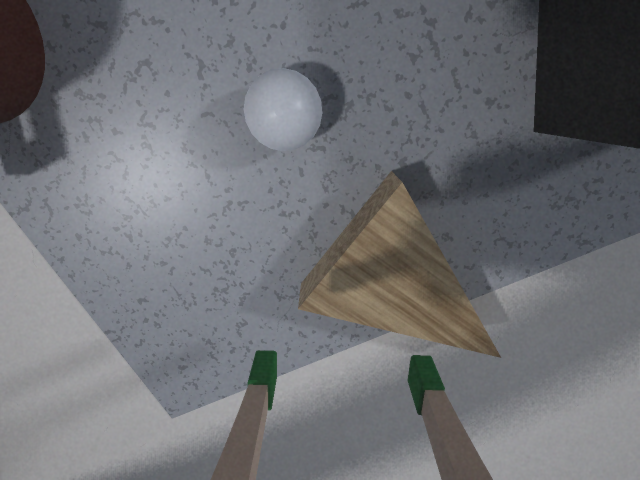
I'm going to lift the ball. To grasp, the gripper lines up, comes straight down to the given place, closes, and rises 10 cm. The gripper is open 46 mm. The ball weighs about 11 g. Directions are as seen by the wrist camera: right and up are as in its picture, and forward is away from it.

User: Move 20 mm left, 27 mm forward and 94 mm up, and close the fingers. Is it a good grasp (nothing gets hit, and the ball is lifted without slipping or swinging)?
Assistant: Yes
